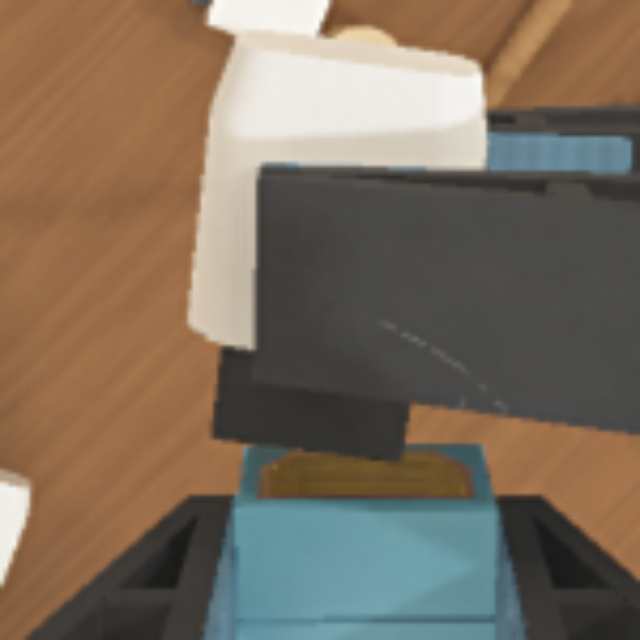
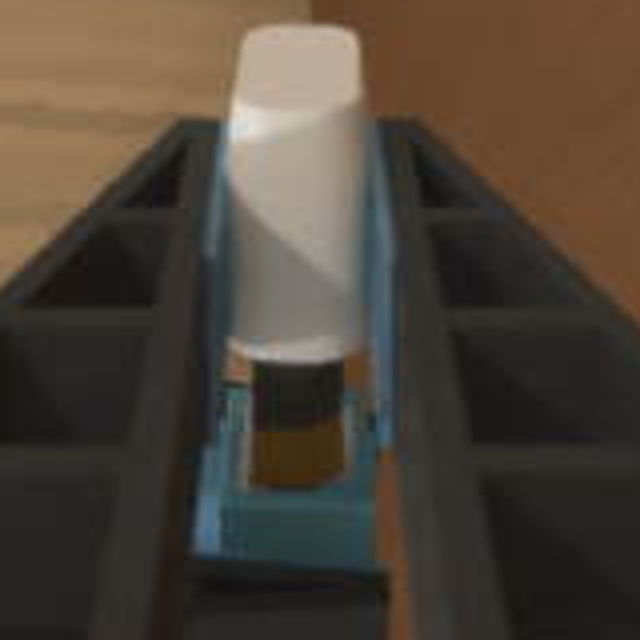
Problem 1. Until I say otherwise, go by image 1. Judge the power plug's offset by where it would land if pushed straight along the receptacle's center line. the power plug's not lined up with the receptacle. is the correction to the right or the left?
to the right
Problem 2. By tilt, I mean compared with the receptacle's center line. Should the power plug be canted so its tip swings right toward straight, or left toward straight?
Right
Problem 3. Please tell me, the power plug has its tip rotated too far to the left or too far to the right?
Too far to the left.
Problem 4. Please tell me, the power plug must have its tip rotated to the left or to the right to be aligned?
To the right.
